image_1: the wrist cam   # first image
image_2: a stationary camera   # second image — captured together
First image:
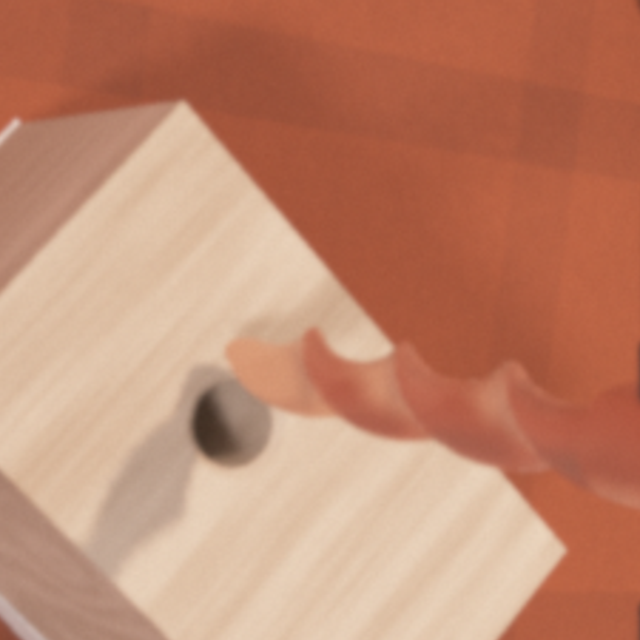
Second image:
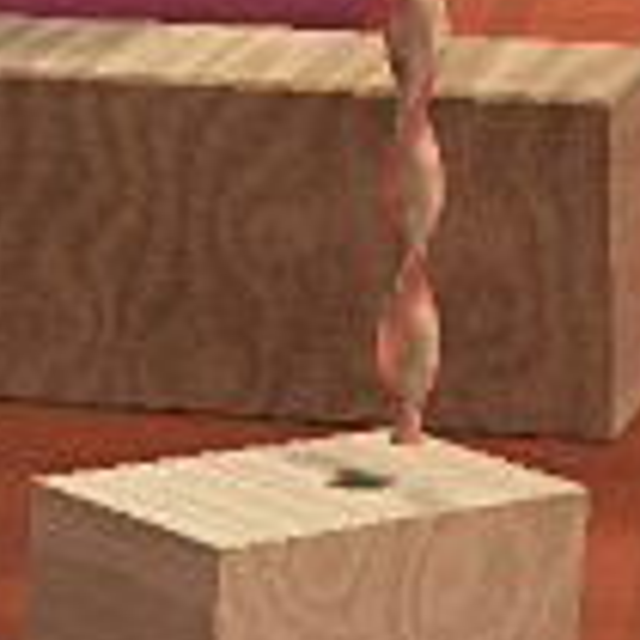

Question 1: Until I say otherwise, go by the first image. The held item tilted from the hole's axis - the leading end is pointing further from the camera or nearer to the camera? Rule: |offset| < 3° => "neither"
Further

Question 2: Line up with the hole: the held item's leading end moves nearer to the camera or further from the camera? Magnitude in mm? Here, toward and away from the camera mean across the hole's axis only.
Further, 0.2 mm

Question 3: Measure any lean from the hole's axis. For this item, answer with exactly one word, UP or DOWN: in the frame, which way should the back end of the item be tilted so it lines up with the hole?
UP
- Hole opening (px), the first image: (237, 424)
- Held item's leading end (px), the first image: (263, 361)
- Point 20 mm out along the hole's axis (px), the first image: (461, 440)
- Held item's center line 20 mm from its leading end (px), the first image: (429, 398)
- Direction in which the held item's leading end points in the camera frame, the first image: [-0.47, -0.13, 0.87]
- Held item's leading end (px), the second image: (406, 443)
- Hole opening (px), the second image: (356, 480)
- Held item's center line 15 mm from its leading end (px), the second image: (411, 219)
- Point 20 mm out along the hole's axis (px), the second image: (378, 186)
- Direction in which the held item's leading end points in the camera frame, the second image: [-0.02, 1.00, 0.01]
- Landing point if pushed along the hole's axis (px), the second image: (403, 483)
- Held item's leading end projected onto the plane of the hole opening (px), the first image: (236, 360)

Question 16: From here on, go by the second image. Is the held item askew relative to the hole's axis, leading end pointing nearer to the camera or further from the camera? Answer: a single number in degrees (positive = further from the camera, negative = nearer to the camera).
-9

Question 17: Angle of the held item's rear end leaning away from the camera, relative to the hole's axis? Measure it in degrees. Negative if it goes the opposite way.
+9

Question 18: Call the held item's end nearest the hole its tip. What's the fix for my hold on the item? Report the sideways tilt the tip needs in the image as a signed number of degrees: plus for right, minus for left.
-3°
